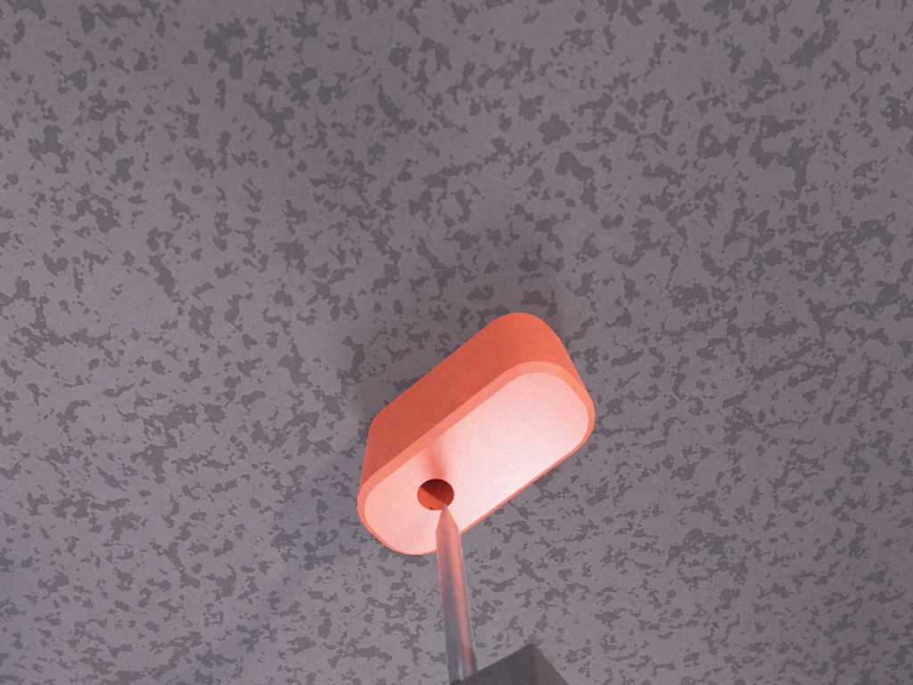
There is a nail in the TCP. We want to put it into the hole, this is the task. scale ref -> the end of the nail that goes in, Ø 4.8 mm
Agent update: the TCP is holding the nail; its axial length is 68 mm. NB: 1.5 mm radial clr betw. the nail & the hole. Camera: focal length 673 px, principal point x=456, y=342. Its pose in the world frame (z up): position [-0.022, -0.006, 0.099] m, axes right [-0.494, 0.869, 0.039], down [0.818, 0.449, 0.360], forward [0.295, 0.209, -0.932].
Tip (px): x=444, y=504
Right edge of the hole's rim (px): x=454, y=494
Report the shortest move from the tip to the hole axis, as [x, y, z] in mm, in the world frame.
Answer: [0.0, -2.0, 0.0]
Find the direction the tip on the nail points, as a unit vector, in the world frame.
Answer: [-0.15, -0.15, -0.98]
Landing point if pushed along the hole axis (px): x=444, y=498
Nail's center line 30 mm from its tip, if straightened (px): x=448, y=613
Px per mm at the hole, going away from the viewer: 4.1
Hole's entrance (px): x=435, y=494
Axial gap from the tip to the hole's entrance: 2.2 mm
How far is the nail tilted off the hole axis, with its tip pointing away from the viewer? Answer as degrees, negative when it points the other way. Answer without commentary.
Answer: -12
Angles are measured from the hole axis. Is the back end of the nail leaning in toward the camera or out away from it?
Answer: away
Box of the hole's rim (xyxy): [416, 478, 454, 510]
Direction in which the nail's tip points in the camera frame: [-0.10, -0.54, 0.83]
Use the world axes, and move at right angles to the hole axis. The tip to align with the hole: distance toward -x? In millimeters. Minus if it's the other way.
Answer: 0.0
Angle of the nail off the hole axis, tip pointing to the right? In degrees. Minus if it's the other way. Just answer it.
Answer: -3
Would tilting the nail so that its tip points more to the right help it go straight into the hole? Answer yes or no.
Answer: yes
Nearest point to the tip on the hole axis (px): x=435, y=500
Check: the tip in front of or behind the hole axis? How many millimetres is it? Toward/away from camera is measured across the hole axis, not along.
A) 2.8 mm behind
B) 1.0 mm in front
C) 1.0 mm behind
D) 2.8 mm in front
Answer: C
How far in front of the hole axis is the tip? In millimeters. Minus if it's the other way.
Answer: -1.0
